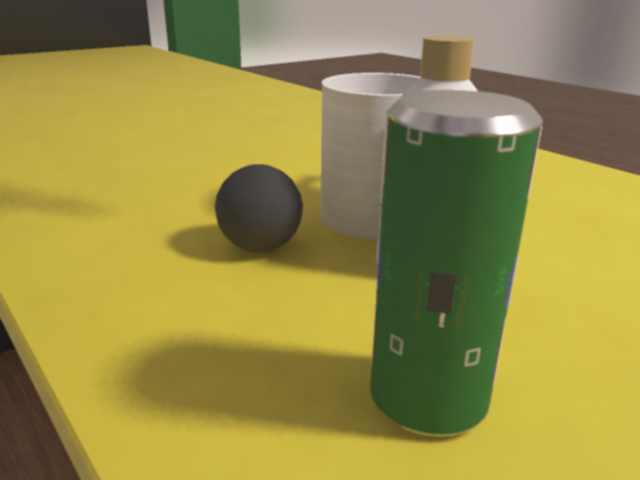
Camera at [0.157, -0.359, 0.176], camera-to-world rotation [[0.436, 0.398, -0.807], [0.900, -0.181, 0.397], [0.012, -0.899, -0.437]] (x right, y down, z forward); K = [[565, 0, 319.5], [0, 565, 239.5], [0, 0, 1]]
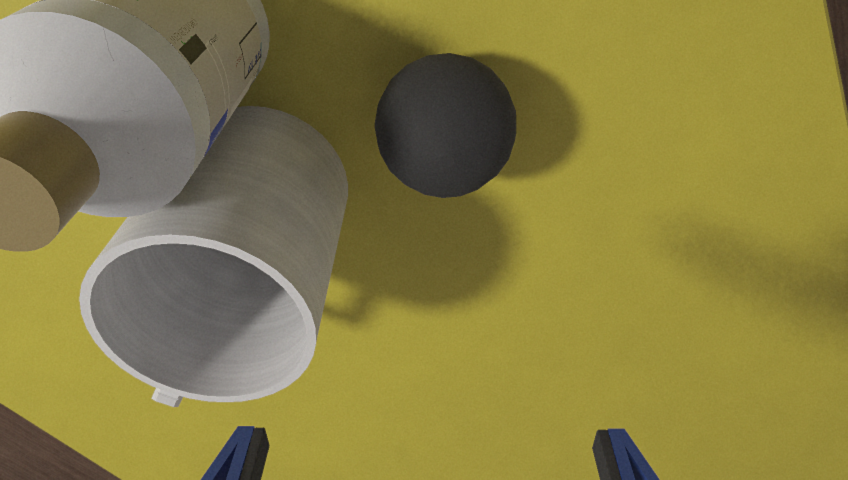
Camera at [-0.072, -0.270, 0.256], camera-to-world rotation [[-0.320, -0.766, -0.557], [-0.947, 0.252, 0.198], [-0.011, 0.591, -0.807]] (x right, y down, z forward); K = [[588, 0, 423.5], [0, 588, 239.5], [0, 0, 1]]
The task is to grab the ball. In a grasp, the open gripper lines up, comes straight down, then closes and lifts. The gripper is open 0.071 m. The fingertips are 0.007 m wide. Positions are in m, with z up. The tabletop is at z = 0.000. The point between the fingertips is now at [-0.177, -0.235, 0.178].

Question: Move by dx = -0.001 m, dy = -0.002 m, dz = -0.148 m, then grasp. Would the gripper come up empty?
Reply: No

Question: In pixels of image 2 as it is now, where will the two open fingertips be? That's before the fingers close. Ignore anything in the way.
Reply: [353, 134] and [521, 134]

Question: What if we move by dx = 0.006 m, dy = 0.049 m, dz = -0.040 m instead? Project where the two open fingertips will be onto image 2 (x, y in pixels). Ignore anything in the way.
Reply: [137, 334] and [386, 335]

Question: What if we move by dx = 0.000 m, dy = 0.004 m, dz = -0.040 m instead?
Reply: [288, 312] and [547, 313]
